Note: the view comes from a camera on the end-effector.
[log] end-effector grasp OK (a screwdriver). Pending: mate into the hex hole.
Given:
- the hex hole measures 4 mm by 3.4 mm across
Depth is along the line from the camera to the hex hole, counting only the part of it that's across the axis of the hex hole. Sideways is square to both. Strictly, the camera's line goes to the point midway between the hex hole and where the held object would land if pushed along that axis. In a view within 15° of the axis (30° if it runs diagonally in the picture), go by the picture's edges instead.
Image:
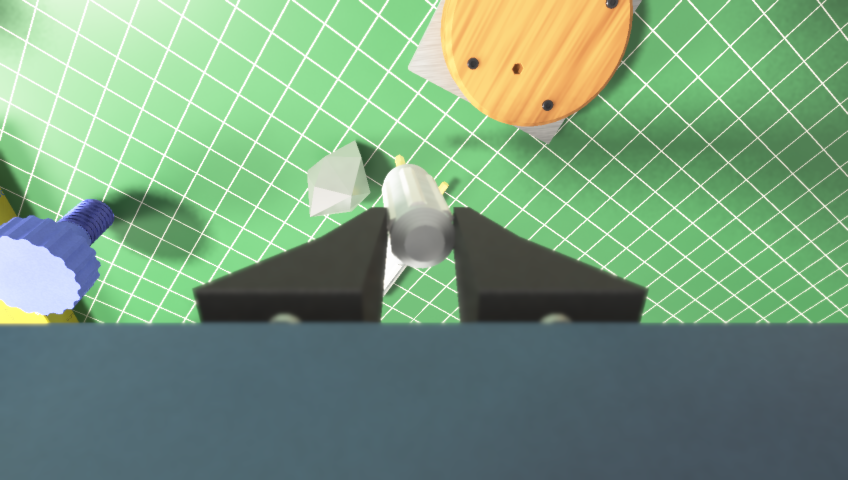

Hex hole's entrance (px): (518, 68)
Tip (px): (399, 159)
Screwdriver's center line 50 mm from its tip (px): (412, 201)
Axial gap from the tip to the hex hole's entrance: 3.3 mm
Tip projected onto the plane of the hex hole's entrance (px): (399, 156)
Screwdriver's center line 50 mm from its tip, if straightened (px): (404, 217)
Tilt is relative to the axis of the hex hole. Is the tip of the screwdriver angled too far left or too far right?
Too far left
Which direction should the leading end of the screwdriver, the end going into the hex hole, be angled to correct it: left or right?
right
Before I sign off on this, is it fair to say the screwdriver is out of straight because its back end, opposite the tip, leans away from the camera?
No
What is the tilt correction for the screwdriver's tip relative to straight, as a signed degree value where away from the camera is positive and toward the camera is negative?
-3°
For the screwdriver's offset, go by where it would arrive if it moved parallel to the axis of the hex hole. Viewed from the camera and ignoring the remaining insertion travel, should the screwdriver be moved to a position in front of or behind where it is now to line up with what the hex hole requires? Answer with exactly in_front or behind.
in_front
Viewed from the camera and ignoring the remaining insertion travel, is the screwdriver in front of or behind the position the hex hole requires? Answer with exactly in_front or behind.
behind
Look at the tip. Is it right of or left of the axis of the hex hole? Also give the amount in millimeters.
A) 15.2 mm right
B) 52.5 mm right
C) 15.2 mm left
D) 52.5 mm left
D
